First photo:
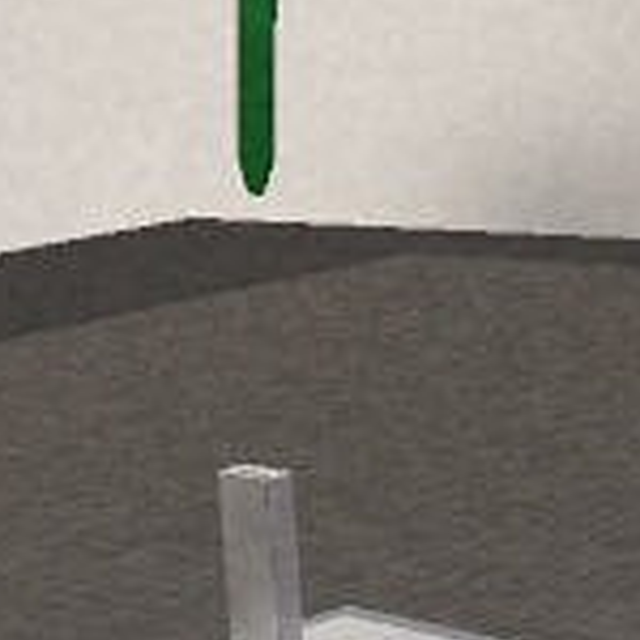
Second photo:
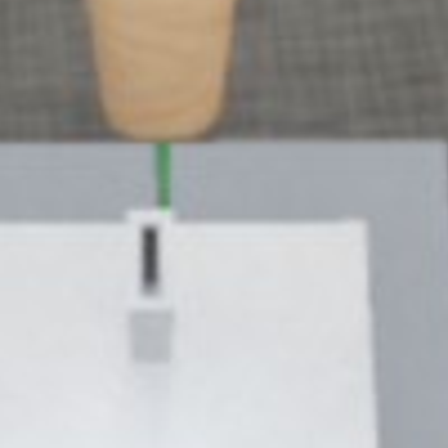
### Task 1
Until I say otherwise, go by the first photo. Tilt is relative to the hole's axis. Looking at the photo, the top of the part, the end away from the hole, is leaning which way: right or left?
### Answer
right
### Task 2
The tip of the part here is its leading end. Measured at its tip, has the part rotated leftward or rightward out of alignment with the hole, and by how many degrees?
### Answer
Leftward, 4.3°
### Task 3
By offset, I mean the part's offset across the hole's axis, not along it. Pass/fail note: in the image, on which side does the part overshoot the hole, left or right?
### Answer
Right
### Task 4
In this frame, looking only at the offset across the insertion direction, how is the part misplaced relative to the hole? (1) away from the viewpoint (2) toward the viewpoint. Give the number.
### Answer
2
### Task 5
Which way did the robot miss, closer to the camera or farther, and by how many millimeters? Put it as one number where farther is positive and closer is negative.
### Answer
-1.8 mm
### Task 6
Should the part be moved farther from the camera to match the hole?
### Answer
Yes
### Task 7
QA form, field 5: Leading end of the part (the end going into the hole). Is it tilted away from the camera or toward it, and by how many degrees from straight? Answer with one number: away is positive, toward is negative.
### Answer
5.3°
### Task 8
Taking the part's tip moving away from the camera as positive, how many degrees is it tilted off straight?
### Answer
5.3°
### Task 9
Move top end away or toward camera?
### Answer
away
